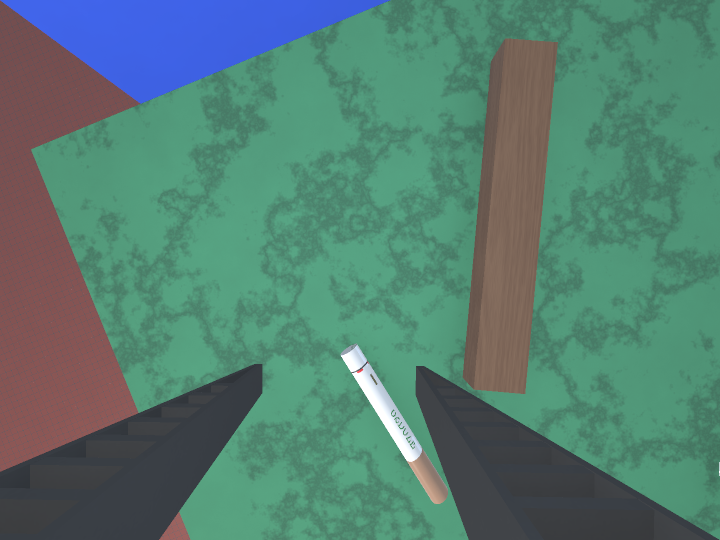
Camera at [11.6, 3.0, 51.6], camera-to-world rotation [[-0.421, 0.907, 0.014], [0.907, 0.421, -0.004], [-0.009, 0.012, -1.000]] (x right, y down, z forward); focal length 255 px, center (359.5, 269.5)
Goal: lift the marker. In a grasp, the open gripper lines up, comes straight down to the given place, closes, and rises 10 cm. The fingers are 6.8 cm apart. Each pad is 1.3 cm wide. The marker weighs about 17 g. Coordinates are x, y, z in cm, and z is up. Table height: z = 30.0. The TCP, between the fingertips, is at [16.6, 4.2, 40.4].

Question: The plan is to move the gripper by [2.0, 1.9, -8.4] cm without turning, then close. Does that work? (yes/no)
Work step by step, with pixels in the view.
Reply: Open fingertips: [315, 364] and [403, 365]
Their height above the table: 2.0 cm
Way in: clear.
Between the pads: nothing. They close 0.4 cm short of it.
Answer: no

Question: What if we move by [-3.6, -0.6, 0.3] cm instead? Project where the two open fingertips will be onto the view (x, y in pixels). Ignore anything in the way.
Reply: [281, 300] and [440, 301]

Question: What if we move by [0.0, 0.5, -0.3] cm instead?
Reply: [275, 381] and [425, 382]

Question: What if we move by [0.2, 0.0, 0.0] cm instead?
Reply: [260, 383] and [413, 385]

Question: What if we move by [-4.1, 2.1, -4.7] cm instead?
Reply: [349, 300] and [458, 301]

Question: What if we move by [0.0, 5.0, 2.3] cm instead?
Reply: [364, 466] and [558, 469]

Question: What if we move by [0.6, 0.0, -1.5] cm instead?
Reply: [269, 375] and [404, 377]

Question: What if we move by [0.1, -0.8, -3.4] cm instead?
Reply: [272, 349] and [390, 350]
